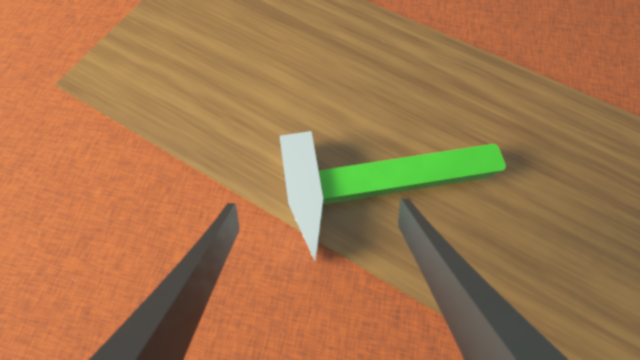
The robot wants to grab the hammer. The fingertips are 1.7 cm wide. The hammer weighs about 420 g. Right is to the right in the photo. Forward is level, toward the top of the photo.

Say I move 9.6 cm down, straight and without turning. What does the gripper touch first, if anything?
The table

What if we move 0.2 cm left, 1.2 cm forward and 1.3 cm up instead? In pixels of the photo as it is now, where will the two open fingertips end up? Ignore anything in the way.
[230, 186] and [400, 182]

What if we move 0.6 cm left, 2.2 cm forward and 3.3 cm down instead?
[245, 193] and [374, 190]
